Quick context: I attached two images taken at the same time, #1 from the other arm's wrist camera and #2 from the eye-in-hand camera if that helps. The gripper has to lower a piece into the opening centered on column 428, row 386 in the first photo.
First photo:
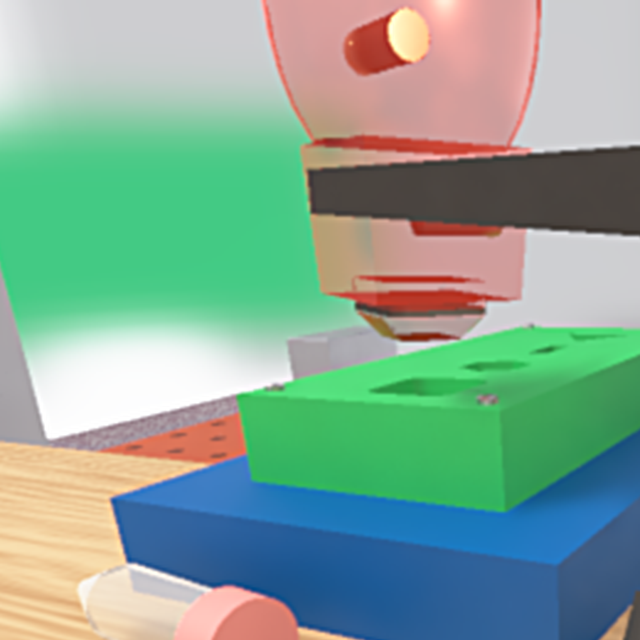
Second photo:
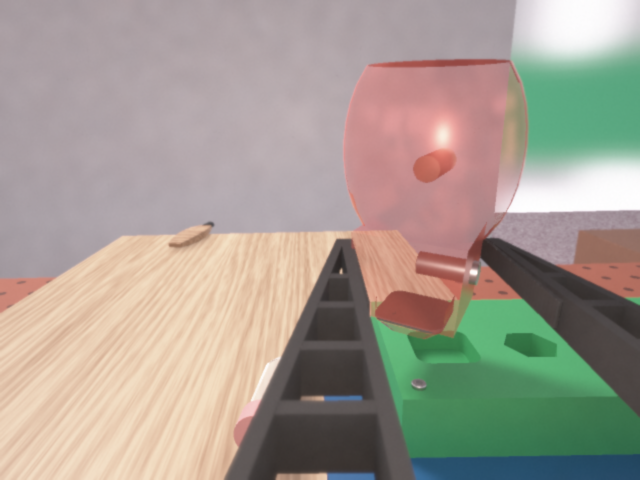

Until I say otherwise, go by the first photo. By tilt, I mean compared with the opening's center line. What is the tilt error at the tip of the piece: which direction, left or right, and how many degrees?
Left, 3.0°
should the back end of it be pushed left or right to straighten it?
left
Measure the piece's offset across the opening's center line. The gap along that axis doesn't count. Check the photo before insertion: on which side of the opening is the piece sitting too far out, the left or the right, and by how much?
The left, 1 mm
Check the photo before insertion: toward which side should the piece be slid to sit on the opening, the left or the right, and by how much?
The right, 1 mm
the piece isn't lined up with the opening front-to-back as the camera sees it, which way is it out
forward, toward the camera
